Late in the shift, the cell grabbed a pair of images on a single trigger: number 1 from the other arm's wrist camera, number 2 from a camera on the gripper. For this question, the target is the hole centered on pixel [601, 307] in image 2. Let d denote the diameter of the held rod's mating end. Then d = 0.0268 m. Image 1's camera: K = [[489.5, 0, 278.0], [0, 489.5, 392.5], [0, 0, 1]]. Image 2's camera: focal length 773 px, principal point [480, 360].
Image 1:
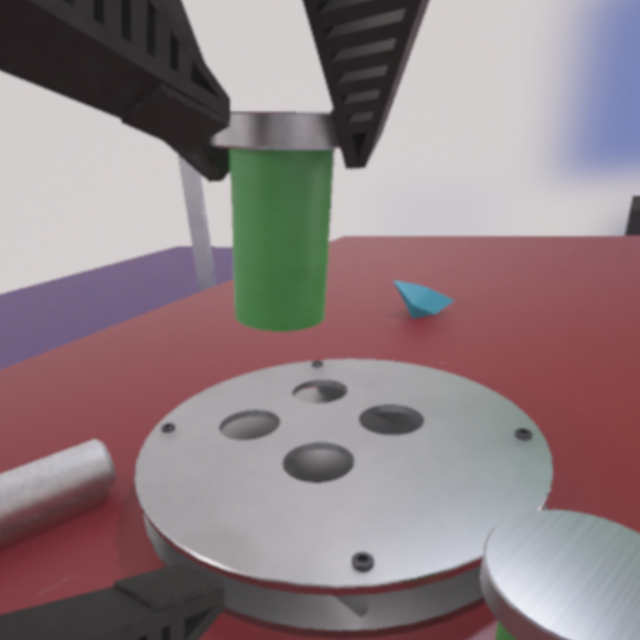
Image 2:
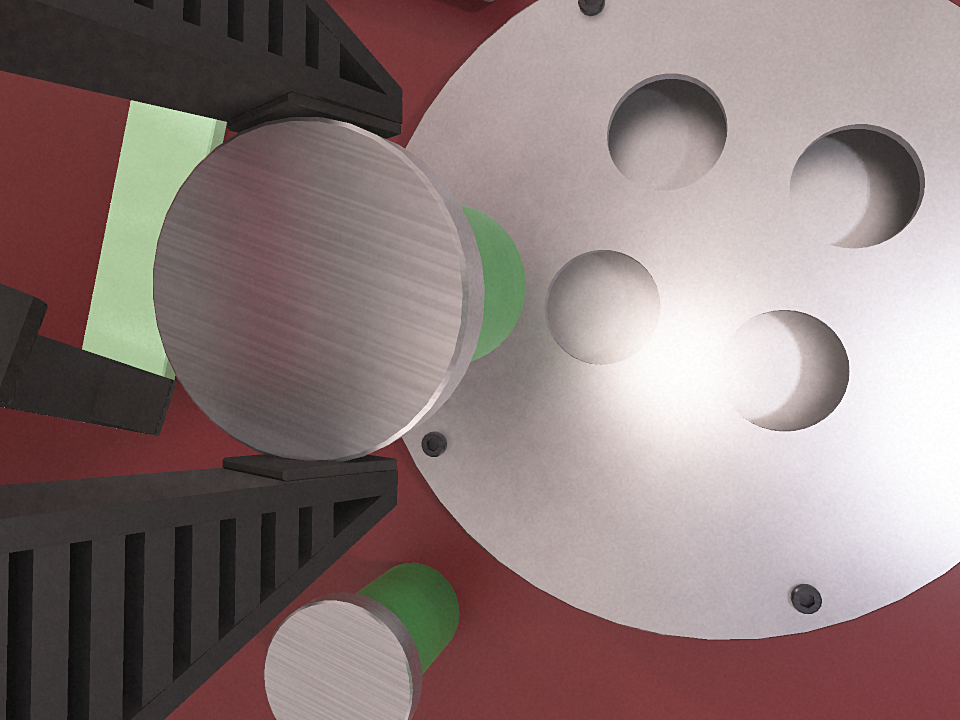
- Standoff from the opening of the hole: 64 mm
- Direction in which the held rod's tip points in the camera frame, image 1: [-0.01, 0.88, 0.48]
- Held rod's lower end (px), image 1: [279, 314]
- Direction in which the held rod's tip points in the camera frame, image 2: [0.25, -0.11, 0.96]
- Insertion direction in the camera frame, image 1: [0.09, 0.90, 0.43]
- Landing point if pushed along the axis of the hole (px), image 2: [523, 310]
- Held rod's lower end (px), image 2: [447, 285]
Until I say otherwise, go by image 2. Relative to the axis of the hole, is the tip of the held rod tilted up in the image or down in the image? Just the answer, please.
Up
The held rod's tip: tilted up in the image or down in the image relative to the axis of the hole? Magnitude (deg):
7 deg up
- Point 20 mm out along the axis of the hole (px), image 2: [592, 300]
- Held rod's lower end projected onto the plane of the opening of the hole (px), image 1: [295, 489]
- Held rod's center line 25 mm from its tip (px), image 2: [394, 288]
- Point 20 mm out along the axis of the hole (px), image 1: [315, 415]
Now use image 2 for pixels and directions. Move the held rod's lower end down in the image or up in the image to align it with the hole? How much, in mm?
0 mm
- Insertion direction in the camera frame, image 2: [0.25, 0.00, 0.97]
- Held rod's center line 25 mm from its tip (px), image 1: [281, 227]
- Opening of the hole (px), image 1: [318, 461]
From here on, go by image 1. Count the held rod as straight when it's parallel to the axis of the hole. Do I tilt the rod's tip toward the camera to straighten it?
Yes.
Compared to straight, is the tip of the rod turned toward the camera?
No
